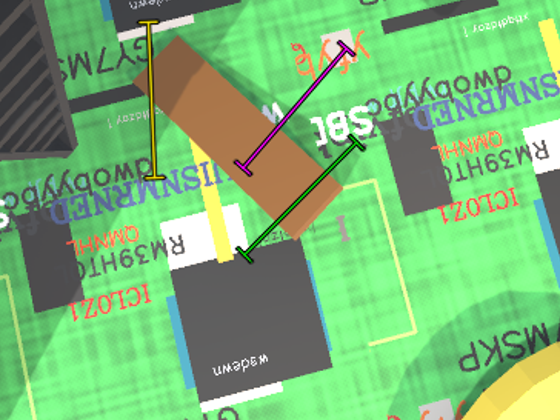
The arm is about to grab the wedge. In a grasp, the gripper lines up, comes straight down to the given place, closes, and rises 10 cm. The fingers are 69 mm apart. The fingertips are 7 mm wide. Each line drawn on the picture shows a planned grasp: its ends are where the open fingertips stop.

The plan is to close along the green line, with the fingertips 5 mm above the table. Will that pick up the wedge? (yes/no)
yes
